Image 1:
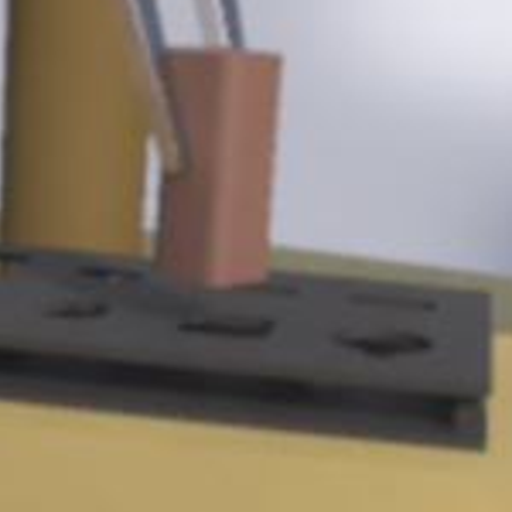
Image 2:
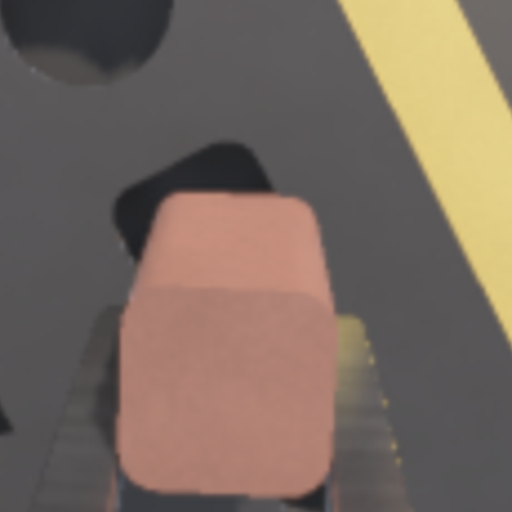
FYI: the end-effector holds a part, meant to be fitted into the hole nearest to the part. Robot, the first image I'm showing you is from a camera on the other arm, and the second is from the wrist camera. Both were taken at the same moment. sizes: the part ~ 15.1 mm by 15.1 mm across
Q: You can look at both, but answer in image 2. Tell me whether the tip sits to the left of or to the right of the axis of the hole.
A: Right

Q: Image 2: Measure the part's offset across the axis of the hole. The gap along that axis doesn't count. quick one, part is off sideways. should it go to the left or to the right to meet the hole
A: to the left

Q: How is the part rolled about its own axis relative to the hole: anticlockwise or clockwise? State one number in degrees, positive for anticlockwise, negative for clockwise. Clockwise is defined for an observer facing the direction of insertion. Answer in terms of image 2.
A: -30

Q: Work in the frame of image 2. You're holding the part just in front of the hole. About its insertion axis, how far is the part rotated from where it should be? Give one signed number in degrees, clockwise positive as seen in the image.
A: +30°

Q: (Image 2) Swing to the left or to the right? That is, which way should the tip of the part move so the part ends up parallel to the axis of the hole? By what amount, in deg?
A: 0 degrees

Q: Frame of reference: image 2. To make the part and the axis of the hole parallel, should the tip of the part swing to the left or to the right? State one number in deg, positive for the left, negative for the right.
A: 0

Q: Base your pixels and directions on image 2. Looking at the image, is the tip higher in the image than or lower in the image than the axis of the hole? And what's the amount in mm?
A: 2 mm lower

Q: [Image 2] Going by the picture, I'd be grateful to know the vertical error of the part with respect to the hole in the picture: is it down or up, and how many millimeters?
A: Down, 2 mm
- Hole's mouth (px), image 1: (225, 324)
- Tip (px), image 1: (209, 274)
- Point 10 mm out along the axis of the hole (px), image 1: (229, 265)
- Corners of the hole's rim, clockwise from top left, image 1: (186, 309), (278, 318), (266, 340), (169, 330)
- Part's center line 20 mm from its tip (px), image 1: (217, 153)
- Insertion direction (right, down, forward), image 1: [-0.10, 0.97, 0.23]
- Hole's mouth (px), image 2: (207, 237)
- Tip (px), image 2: (234, 274)
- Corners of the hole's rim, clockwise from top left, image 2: (98, 201), (242, 127), (316, 271), (173, 343)
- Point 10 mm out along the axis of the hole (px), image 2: (204, 257)
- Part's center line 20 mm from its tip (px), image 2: (230, 330)
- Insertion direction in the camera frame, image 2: [-0.03, -0.06, 1.00]
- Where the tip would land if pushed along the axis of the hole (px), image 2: (234, 256)
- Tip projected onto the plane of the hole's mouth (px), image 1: (206, 324)
